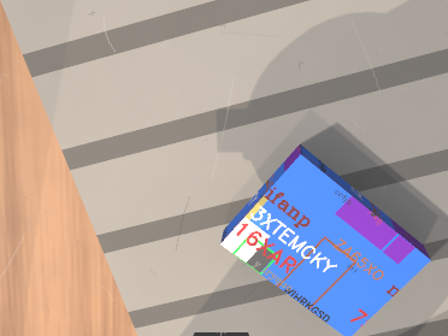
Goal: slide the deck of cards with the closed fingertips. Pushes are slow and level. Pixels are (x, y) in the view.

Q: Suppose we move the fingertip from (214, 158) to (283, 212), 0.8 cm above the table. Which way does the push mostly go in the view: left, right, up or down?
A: right

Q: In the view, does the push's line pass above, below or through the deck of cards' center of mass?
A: Through it

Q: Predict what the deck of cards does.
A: It slides along with almost no turn.
